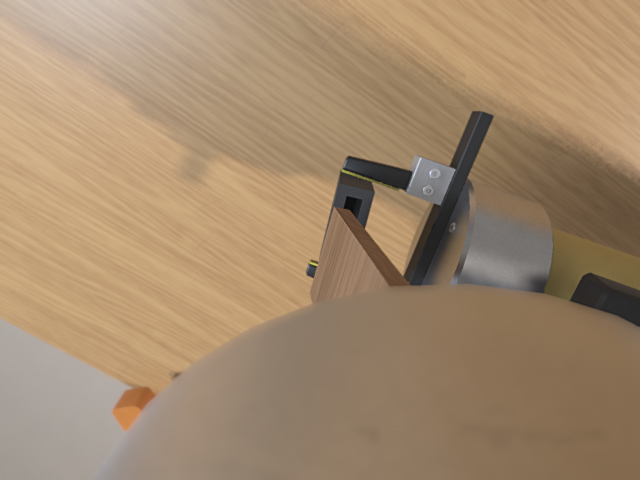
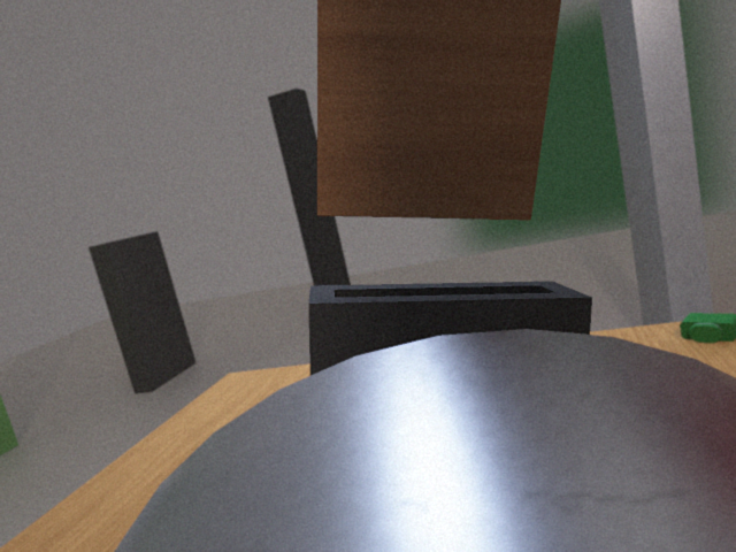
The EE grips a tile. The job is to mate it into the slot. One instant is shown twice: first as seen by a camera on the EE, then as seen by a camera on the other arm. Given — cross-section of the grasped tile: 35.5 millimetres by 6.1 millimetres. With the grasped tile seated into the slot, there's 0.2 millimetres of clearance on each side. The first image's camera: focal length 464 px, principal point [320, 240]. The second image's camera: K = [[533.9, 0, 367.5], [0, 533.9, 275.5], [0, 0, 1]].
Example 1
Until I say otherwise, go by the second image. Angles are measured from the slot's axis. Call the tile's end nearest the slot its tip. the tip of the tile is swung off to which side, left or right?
left
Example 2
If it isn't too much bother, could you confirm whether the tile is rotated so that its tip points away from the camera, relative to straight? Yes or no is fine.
Yes
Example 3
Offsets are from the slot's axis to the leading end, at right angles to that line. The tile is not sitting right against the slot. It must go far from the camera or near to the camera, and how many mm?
Near to the camera, by 4 mm.
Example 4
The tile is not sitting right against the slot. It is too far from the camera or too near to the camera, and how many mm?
Too far from the camera, by 4 mm.
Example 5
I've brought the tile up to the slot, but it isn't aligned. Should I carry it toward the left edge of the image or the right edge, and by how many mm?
The right edge, 4 mm
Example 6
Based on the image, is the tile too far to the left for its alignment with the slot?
Yes
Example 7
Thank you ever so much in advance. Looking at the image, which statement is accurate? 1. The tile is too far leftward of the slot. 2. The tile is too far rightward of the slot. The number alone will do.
1
